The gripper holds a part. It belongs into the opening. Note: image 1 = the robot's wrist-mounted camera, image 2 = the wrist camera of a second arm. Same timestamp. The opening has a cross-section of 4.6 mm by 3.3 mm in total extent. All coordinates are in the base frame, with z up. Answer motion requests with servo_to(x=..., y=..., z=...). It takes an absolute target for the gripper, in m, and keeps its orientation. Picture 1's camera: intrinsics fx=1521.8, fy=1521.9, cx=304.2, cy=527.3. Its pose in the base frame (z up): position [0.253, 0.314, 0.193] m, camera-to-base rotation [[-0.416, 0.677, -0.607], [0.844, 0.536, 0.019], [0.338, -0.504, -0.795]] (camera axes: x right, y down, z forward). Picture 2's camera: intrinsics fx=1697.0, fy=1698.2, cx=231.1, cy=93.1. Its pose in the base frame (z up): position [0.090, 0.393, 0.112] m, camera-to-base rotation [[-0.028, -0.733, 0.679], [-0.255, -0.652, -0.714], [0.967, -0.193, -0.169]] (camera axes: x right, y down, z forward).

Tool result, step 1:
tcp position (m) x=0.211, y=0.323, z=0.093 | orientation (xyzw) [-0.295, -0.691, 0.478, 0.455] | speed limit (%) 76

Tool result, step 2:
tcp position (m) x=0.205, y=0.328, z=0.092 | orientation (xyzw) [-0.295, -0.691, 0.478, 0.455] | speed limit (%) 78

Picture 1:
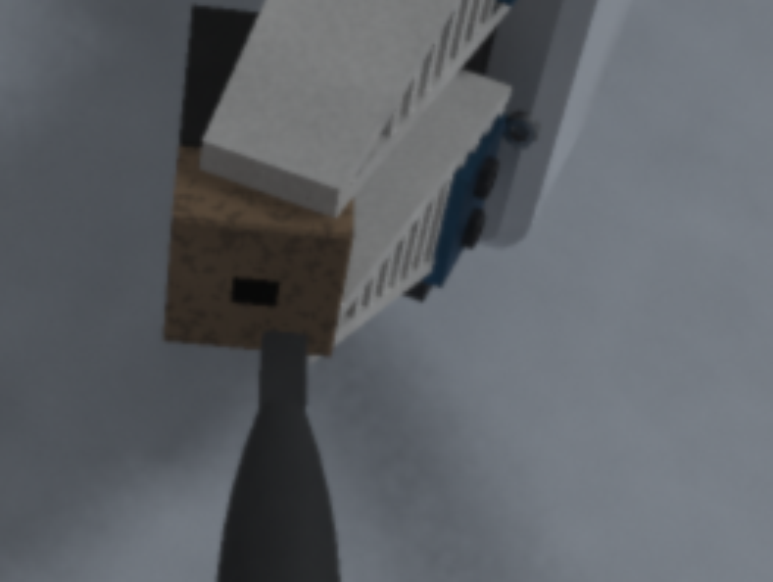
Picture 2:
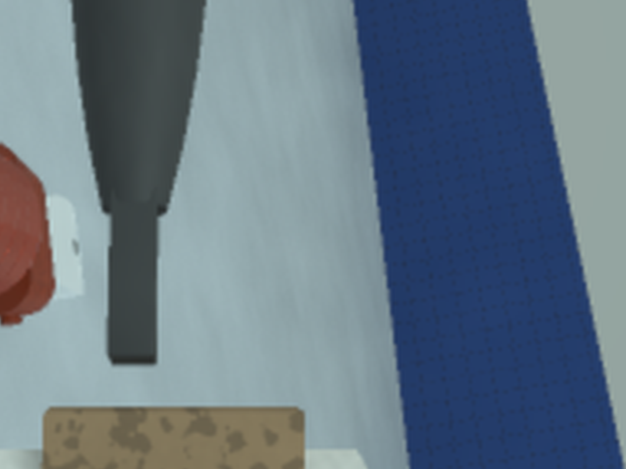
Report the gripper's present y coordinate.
0.328
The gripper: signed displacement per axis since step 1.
x=-0.006, y=0.005, z=-0.001
